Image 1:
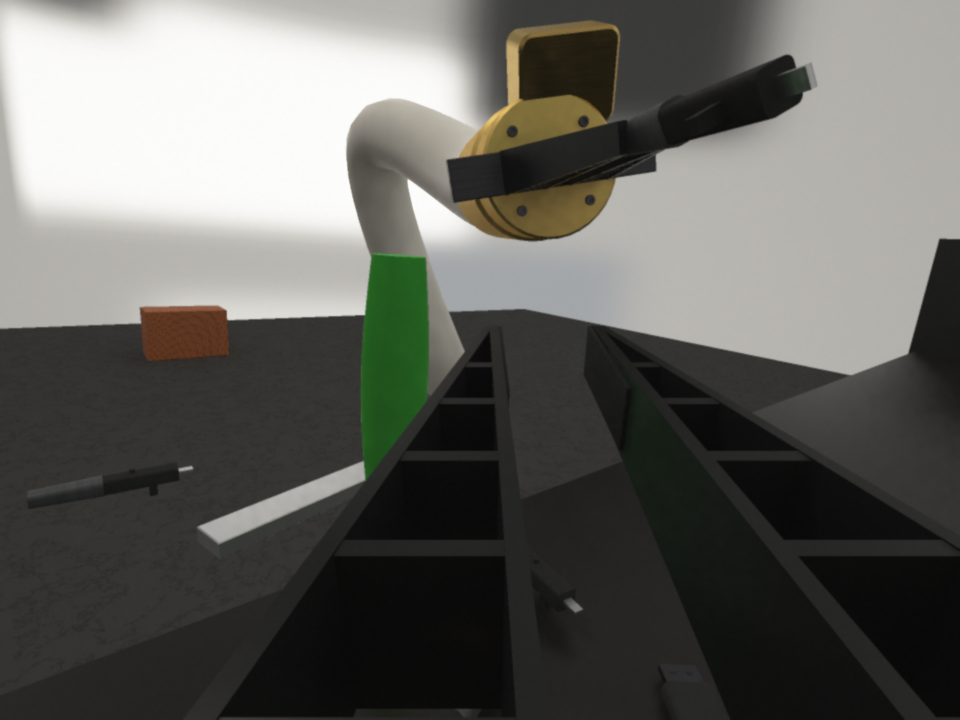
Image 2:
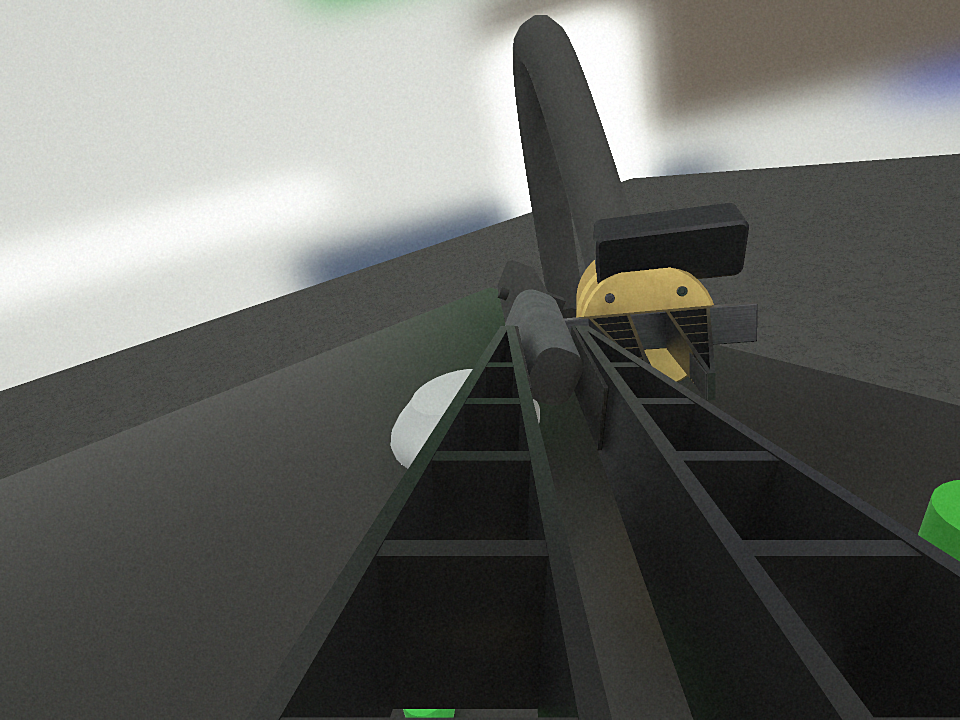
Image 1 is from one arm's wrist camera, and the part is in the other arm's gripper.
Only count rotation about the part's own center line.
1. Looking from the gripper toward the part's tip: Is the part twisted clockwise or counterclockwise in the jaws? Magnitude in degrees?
Clockwise, 20°
